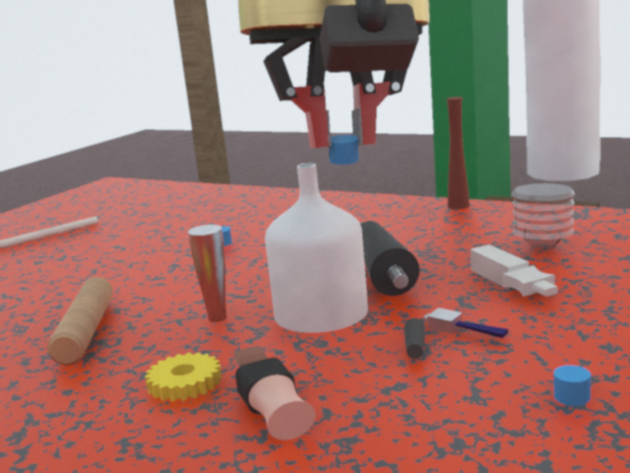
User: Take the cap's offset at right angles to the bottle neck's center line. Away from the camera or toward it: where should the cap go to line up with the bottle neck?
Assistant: Away from it
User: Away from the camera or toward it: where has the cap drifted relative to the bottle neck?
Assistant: Toward it
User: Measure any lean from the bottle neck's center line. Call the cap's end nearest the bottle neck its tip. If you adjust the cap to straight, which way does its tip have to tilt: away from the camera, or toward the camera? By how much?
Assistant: Toward the camera, 5.2 degrees
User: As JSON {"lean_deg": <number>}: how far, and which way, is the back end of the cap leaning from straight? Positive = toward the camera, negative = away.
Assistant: {"lean_deg": 5.2}
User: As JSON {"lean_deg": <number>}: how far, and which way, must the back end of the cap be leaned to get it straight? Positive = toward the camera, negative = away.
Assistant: {"lean_deg": -5.2}
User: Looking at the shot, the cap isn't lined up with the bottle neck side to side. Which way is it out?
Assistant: Right
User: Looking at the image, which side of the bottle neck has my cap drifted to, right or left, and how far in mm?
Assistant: Right, 22.5 mm
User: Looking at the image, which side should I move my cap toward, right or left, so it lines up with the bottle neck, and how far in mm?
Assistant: Left, 22.5 mm
